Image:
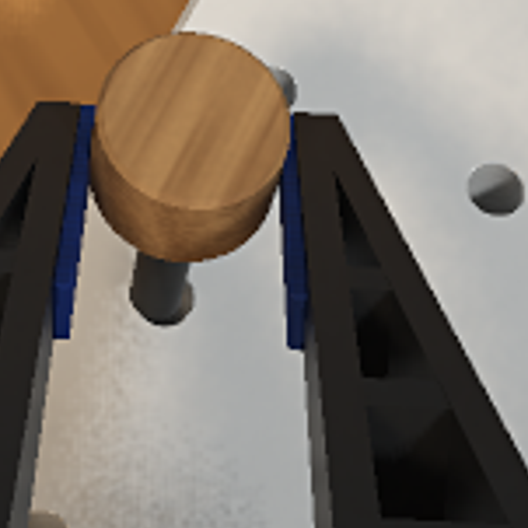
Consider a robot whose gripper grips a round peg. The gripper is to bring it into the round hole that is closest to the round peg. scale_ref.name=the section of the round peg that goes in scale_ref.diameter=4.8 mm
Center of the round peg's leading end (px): x=155, y=294
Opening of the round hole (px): x=164, y=296
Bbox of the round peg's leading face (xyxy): [129, 268, 182, 320]
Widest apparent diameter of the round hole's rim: 59 px
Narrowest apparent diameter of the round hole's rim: 57 px
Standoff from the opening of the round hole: 8.9 mm
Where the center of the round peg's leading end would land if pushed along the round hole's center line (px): x=154, y=338
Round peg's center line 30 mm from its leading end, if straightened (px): x=159, y=119
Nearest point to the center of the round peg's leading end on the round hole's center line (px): x=165, y=252

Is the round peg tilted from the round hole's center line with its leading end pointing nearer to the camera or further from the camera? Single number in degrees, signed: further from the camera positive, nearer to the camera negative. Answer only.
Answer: 0

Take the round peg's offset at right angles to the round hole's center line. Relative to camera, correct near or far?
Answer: Far

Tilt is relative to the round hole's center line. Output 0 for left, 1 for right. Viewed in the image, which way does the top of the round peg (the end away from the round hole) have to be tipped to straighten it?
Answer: 0

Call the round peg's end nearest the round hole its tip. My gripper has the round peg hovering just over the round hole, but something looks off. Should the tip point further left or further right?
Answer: Further right.
